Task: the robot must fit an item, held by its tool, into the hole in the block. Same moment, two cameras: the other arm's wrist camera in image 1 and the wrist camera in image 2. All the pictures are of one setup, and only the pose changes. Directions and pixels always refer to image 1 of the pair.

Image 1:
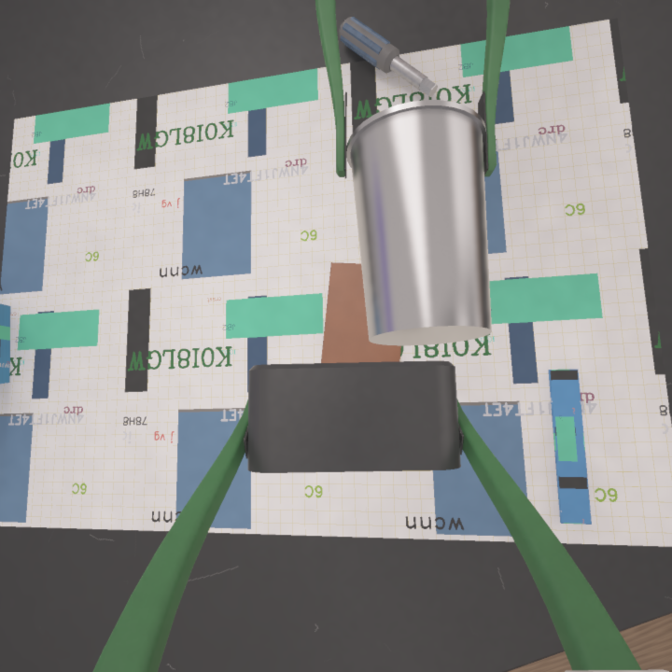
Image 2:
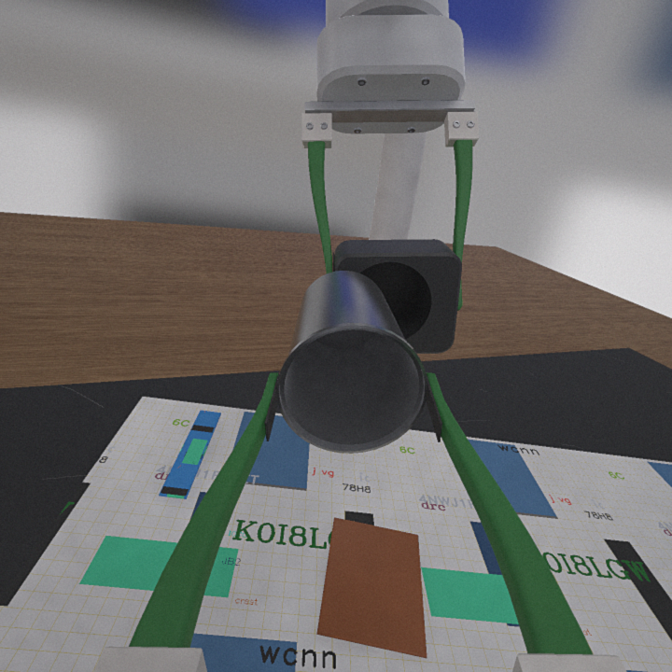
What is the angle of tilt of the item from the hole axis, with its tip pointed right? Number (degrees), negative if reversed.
1
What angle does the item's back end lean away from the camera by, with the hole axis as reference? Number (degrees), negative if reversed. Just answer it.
1
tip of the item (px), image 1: (428, 337)
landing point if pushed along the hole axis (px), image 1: (430, 366)

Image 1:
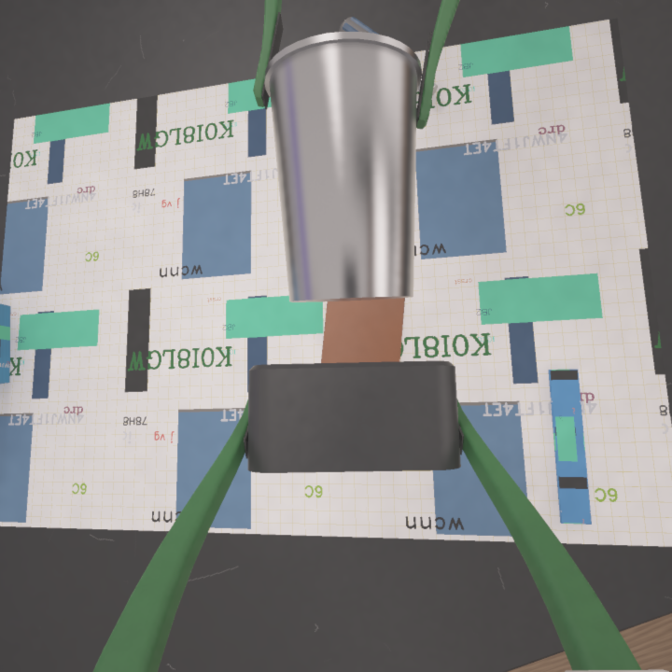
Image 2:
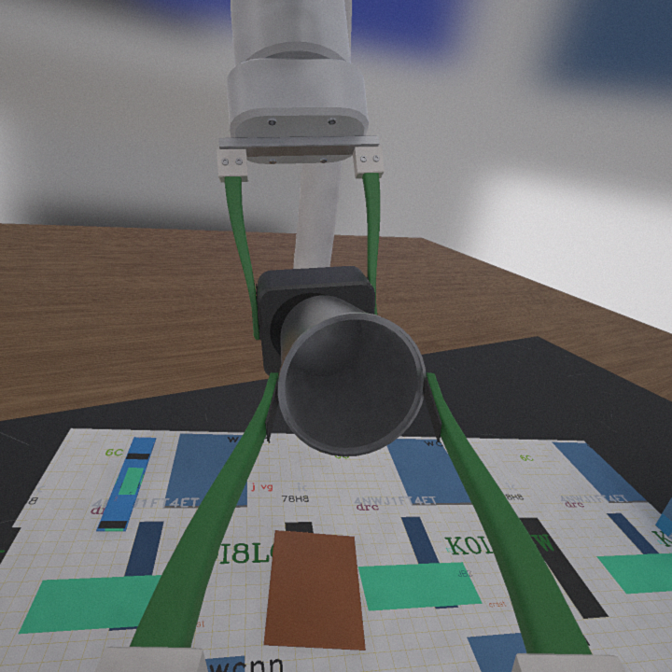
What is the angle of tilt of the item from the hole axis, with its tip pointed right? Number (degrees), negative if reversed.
1
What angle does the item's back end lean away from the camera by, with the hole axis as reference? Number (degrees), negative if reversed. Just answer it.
-11
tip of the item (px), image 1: (351, 299)
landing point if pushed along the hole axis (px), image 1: (352, 366)

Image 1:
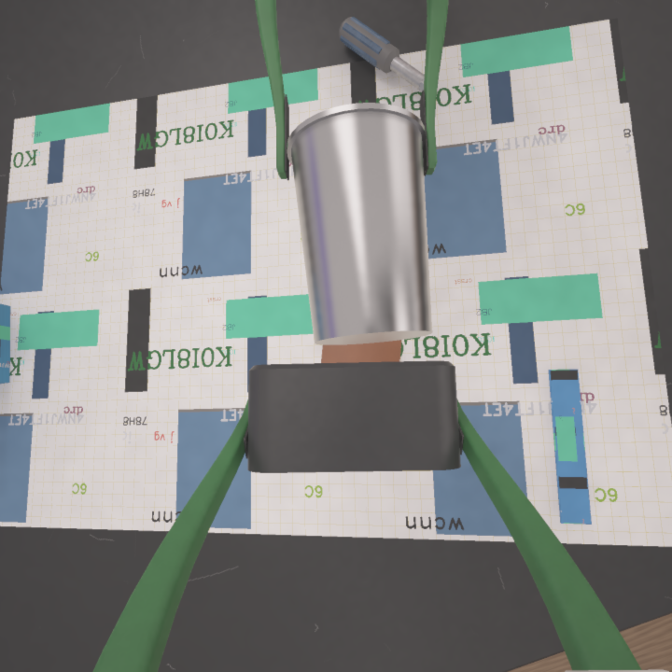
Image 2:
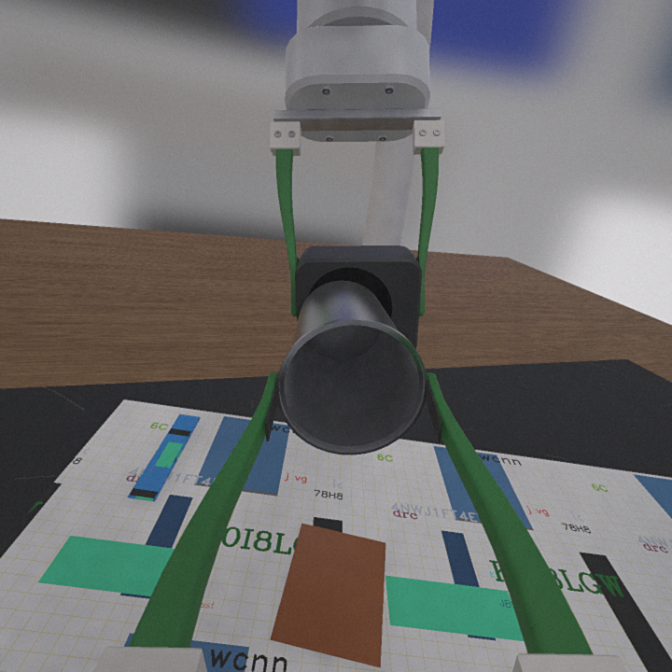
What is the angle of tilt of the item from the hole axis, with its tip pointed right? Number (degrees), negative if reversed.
3
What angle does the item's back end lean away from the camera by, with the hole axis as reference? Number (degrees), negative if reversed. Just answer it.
-3
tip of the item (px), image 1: (372, 338)
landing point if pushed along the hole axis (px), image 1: (373, 368)
